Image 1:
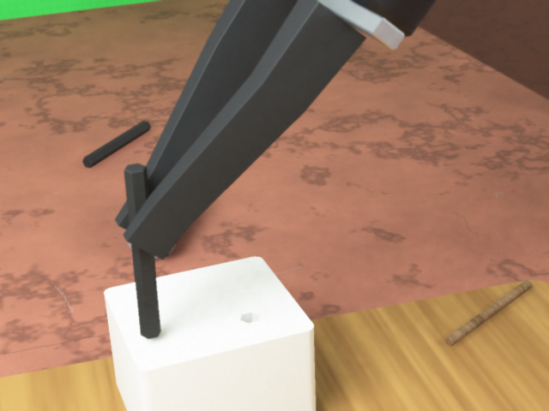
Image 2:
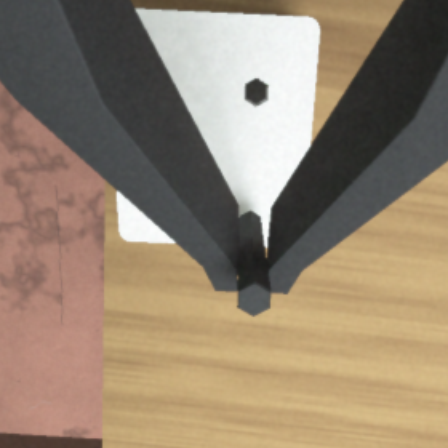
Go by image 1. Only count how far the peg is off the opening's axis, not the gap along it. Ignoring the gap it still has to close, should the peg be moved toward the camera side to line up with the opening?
No

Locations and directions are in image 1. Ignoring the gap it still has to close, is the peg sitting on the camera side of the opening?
Yes

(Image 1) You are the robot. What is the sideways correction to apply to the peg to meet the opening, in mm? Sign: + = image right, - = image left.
+40.1 mm

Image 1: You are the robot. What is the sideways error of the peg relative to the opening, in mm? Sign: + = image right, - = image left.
-40.1 mm

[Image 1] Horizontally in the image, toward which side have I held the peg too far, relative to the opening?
The left.
